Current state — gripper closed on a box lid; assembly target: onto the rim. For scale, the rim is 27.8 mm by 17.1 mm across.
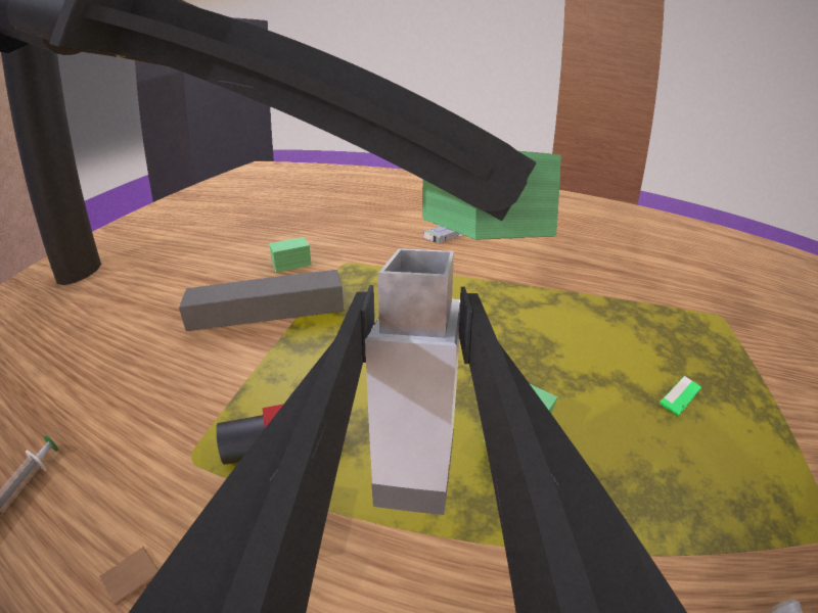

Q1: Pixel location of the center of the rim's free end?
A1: (420, 260)
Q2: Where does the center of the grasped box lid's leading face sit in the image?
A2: (484, 226)
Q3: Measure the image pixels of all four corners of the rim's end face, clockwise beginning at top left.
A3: (398, 248), (454, 251), (447, 276), (378, 272)
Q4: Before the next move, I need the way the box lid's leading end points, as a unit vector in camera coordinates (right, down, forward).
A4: [0.00, 0.94, 0.34]
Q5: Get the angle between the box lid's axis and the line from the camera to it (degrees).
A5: 81°
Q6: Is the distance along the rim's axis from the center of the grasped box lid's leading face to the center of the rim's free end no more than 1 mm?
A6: no
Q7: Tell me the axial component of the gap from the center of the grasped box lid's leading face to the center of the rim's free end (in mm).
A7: 10.0 mm
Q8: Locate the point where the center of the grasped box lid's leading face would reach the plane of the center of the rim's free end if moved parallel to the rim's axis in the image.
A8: (482, 263)
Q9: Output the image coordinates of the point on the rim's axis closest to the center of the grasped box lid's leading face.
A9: (420, 224)
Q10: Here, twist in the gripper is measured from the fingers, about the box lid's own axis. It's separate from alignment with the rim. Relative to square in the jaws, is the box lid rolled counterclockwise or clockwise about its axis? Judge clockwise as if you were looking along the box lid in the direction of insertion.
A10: counterclockwise
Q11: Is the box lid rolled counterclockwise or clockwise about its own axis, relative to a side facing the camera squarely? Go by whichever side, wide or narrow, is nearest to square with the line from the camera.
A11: counterclockwise
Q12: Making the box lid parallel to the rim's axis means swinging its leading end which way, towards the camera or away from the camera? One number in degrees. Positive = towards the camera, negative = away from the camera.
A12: 0
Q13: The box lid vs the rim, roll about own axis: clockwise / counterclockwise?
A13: counterclockwise
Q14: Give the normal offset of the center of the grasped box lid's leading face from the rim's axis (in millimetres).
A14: 17.0 mm
